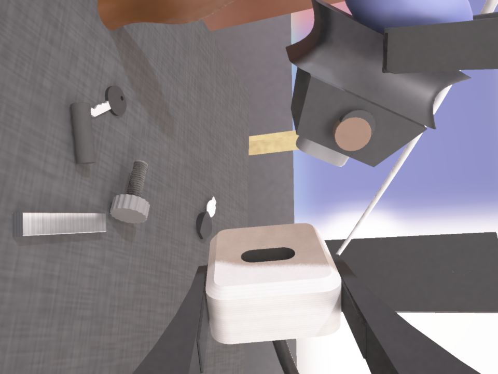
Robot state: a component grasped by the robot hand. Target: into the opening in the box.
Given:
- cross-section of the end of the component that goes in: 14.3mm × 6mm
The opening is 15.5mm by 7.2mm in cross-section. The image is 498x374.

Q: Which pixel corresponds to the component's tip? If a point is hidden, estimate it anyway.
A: (319, 154)
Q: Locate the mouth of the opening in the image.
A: (268, 254)
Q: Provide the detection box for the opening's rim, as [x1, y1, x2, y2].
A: [241, 247, 295, 262]
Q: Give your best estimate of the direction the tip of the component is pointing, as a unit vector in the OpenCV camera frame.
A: [-0.40, 0.79, 0.46]
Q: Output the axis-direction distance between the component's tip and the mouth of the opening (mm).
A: 28 mm
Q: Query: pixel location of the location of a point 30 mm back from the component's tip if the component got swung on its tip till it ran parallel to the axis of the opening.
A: (317, 31)
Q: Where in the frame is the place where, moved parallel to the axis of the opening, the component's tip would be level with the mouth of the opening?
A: (320, 251)
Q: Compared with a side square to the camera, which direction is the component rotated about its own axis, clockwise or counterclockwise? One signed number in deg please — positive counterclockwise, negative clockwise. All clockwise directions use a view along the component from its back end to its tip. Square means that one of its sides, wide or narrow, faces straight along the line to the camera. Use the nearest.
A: 19
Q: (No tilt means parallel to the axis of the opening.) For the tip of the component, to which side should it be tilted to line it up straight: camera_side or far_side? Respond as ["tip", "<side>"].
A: ["tip", "camera_side"]
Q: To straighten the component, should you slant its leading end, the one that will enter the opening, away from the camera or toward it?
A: toward
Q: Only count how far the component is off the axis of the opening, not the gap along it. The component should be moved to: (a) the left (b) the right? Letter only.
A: a
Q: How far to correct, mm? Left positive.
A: 15 mm
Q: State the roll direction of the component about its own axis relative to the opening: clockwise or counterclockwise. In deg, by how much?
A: Clockwise, 2 degrees
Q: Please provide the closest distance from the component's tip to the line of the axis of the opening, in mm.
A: 15 mm
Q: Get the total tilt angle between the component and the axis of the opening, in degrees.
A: 29 degrees
